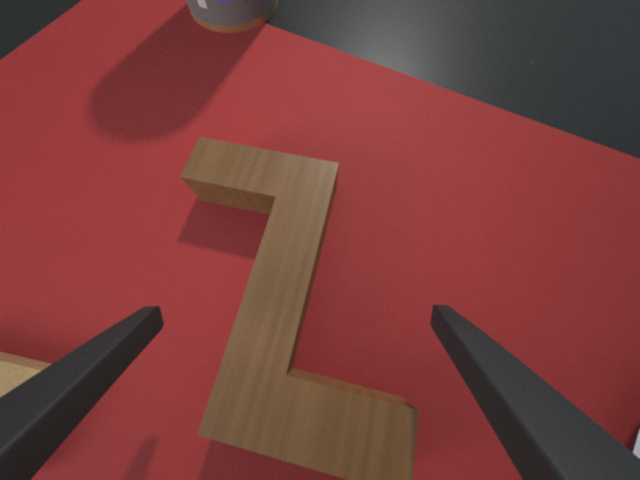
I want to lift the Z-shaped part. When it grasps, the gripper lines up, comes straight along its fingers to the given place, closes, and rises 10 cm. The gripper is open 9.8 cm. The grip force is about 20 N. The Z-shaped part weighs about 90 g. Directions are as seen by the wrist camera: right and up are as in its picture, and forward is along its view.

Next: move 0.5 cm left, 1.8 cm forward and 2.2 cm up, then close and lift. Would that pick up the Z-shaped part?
No

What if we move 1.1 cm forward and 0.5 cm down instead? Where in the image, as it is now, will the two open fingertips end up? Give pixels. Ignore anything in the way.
(178, 318) and (419, 317)

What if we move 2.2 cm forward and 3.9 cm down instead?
(191, 389) and (410, 388)
